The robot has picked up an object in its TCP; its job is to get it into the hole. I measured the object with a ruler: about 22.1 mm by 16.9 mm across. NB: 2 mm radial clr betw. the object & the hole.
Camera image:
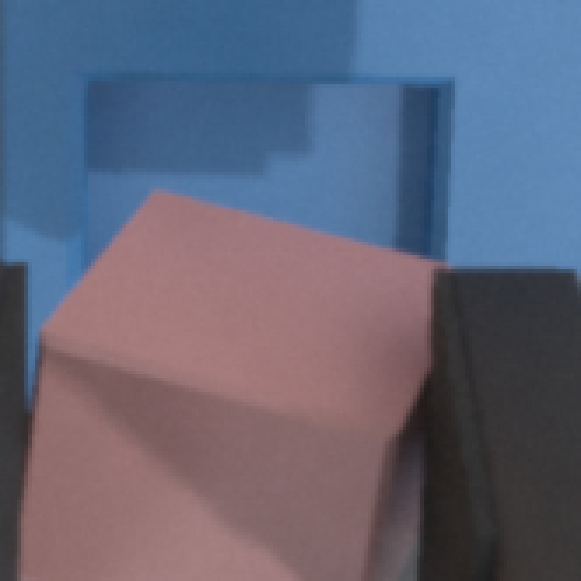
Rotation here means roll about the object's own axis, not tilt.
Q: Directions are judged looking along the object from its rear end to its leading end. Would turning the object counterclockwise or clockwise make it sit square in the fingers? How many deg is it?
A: Counterclockwise, 6.6°
